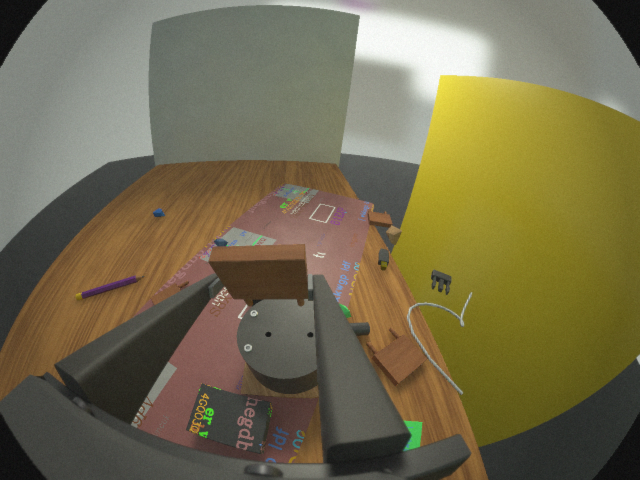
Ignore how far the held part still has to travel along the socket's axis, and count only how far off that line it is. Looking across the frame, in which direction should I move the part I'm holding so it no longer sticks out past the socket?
To the right.
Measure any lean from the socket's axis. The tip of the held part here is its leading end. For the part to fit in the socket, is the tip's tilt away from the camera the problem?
Yes
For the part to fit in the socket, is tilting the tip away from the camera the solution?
No
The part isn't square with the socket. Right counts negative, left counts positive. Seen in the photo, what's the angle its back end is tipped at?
5°
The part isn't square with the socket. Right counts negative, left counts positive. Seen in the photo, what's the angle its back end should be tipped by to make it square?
-5°
